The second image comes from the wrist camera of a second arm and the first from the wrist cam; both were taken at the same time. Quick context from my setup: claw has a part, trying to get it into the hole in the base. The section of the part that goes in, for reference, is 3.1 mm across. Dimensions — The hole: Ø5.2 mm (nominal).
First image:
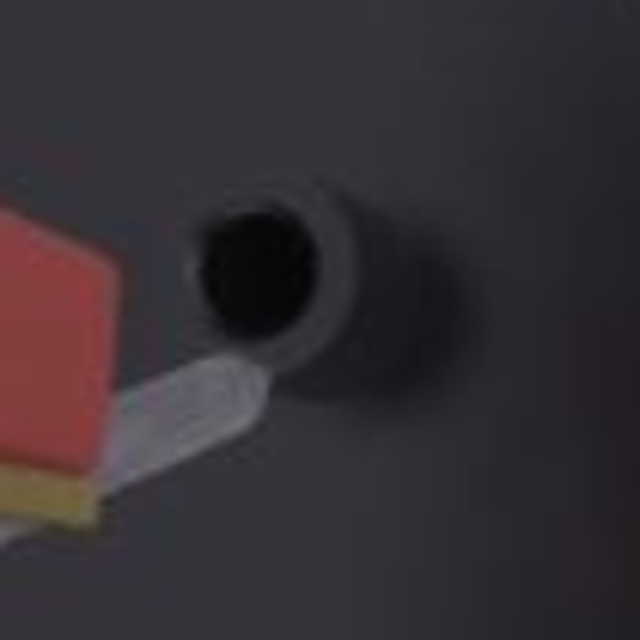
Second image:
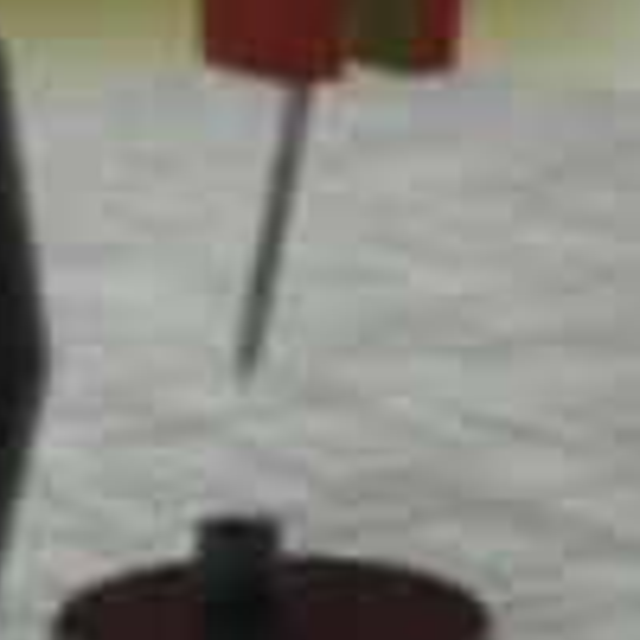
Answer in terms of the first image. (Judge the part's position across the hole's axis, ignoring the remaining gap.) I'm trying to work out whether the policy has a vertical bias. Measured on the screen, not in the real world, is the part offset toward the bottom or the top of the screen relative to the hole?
Bottom
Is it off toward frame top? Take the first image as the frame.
No
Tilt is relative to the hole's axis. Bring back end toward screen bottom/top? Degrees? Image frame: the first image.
Toward screen top, 13°
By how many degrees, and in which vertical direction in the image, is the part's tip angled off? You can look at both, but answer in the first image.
13° up
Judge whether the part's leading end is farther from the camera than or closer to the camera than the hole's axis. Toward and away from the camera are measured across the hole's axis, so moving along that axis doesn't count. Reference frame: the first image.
closer
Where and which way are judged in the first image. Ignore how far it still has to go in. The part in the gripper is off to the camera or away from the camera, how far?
To the camera, 6.8 mm.
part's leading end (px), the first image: (266, 376)
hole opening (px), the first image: (251, 270)
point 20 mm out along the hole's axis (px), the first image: (89, 209)
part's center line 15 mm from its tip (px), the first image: (129, 436)
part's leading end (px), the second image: (243, 387)
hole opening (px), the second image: (237, 525)
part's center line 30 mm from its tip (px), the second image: (293, 120)
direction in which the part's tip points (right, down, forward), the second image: [-0.19, 0.98, 0.08]
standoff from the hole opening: 13.8 mm
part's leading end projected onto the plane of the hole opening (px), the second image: (243, 507)
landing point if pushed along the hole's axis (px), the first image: (365, 406)
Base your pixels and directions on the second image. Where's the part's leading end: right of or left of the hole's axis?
right
